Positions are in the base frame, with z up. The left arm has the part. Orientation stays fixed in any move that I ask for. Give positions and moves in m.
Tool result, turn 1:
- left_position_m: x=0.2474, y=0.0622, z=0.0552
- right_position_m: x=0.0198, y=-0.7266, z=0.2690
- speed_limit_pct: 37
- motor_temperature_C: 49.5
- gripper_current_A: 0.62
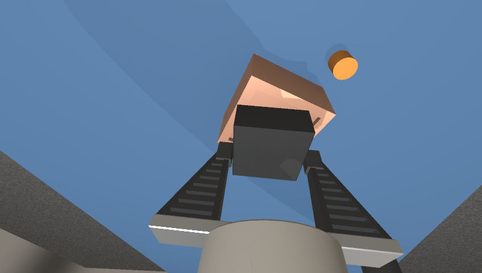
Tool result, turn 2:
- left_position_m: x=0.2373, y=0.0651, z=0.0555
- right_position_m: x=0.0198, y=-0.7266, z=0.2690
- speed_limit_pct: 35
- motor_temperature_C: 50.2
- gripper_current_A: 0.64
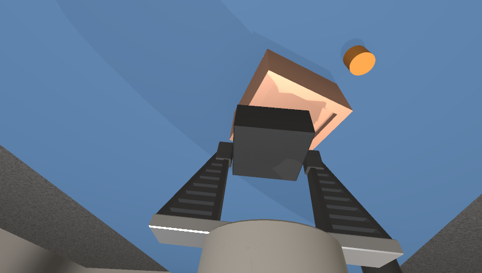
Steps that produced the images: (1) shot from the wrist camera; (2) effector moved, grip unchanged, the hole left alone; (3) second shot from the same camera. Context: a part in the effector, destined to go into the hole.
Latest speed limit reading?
35%
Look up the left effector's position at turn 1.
x=0.2474, y=0.0622, z=0.0552
